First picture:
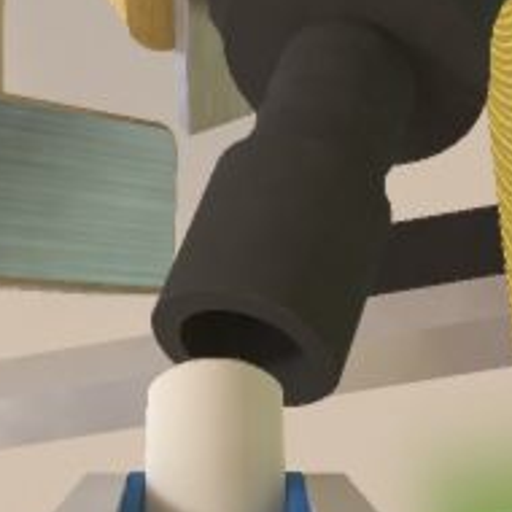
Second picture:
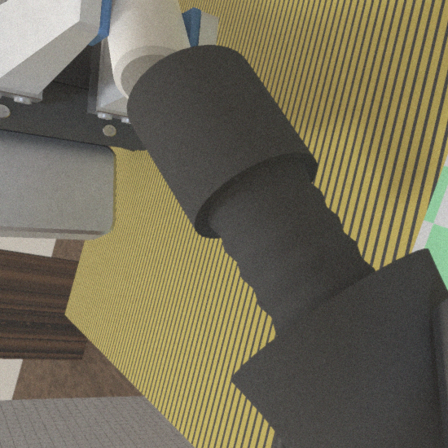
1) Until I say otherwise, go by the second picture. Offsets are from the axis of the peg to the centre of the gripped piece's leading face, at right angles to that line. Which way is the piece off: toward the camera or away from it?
Toward the camera, 3.3 mm.
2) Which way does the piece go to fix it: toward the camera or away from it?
Away from the camera, 3.3 mm.
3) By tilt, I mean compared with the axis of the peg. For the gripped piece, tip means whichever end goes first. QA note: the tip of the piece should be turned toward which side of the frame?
Right
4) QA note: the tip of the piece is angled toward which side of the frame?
Left
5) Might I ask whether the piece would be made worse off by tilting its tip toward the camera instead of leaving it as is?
Yes
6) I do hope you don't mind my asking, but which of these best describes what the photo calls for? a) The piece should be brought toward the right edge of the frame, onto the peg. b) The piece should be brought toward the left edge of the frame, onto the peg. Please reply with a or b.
b
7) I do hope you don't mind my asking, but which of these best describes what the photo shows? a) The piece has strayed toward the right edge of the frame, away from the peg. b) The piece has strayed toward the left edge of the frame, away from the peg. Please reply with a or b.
a
